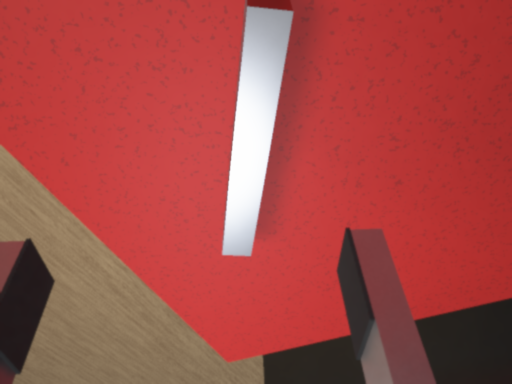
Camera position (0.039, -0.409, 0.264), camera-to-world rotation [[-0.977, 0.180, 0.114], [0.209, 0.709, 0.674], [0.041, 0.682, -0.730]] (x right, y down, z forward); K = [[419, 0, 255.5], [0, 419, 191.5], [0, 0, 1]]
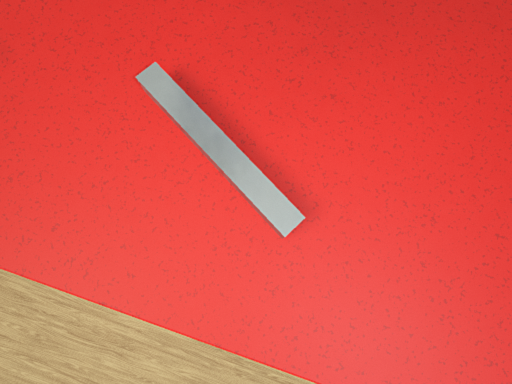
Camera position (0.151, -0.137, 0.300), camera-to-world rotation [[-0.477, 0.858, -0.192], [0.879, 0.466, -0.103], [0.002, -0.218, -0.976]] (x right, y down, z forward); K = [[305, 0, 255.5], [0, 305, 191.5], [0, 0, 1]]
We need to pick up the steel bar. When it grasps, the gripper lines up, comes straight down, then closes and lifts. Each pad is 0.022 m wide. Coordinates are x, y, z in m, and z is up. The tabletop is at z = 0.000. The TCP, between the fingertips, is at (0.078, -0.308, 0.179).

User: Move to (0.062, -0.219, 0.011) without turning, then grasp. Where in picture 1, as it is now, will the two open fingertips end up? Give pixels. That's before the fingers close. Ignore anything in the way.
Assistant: (201, 149) and (327, 146)

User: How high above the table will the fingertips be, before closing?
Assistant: 0.011 m

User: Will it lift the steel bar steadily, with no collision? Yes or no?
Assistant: Yes

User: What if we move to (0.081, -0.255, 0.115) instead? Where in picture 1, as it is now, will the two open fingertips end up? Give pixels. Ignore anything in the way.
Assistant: (135, 223) and (318, 217)

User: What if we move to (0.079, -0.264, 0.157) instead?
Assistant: (113, 282) and (334, 274)
